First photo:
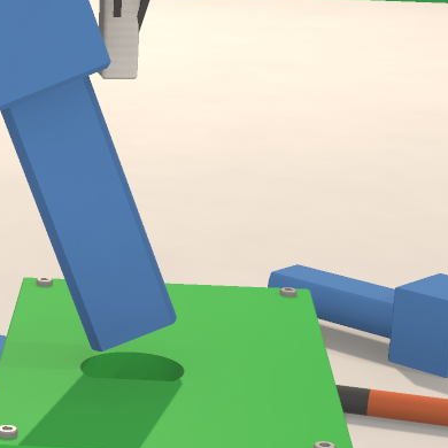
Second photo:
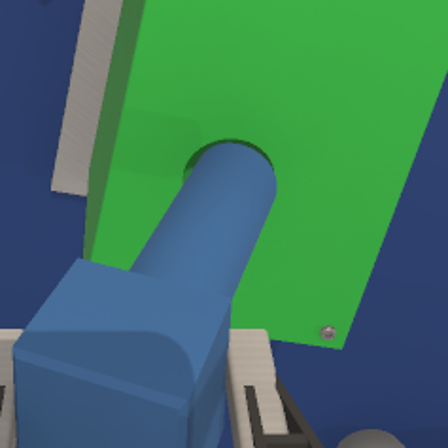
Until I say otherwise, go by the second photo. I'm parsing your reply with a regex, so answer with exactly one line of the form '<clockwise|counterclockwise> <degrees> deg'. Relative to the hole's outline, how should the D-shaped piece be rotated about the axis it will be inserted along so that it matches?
clockwise 10.6 deg

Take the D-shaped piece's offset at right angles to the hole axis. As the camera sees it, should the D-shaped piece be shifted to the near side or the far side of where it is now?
the far side

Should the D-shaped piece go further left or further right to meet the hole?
left

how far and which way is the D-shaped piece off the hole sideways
1.5 mm right

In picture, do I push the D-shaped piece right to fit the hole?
No

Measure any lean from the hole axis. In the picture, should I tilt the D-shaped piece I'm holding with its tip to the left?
Yes

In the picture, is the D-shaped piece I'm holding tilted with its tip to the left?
No

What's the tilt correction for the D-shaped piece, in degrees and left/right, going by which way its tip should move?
20.4° left

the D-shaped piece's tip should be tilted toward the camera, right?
yes

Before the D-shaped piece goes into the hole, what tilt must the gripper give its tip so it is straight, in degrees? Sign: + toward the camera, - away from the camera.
+8.4°
